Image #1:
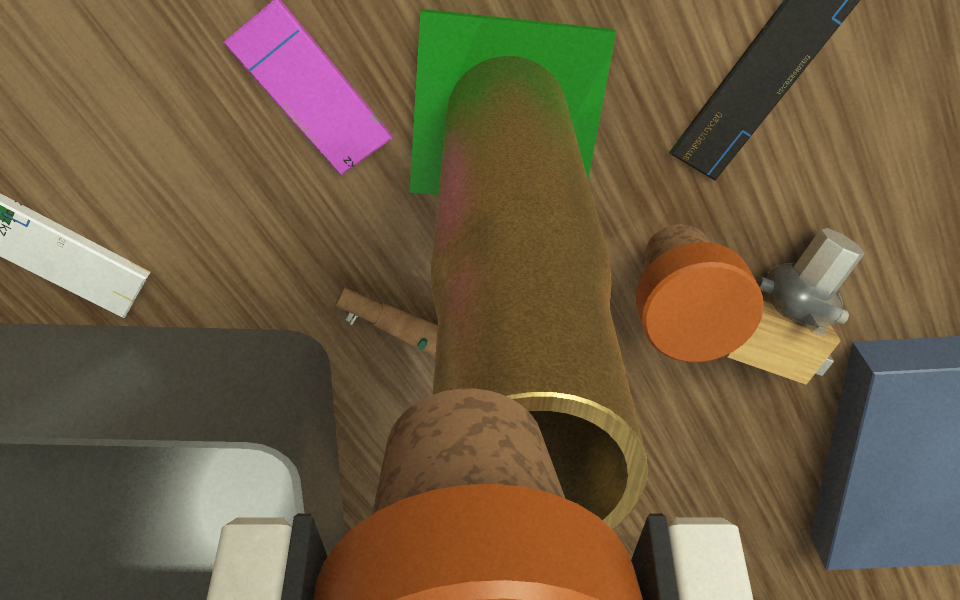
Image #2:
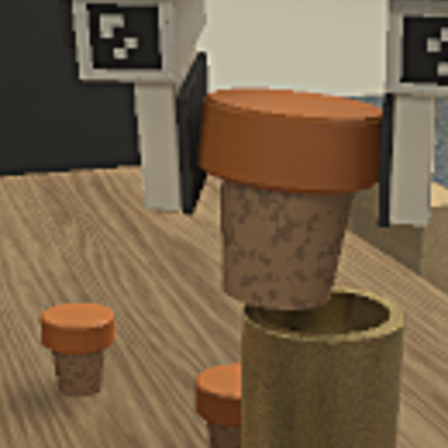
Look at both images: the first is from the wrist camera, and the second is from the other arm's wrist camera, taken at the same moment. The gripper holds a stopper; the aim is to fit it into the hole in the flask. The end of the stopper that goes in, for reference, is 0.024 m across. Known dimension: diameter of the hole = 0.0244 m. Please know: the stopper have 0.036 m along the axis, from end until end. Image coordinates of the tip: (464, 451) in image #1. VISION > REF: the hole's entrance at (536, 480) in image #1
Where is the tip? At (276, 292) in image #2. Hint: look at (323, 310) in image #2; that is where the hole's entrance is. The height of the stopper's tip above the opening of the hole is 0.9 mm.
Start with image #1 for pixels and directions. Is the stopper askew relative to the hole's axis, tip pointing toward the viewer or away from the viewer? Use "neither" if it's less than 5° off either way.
neither
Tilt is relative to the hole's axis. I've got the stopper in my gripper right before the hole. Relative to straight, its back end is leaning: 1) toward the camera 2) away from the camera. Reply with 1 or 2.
1
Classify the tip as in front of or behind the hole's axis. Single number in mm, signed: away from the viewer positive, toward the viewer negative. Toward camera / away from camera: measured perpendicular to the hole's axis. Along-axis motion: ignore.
-6.4
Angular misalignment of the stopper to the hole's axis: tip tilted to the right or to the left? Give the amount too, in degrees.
left, 4°
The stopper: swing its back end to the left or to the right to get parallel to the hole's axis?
left
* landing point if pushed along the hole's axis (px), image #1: (465, 446)
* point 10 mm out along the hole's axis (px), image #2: (326, 258)
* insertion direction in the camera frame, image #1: [0.00, -0.54, 0.84]
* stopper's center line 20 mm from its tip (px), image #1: (474, 574)
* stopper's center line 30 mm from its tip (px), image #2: (292, 135)
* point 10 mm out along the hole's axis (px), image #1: (541, 538)
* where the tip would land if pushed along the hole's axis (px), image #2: (276, 296)
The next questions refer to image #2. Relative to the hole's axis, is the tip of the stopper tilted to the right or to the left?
left
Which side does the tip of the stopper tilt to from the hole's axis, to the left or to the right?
left
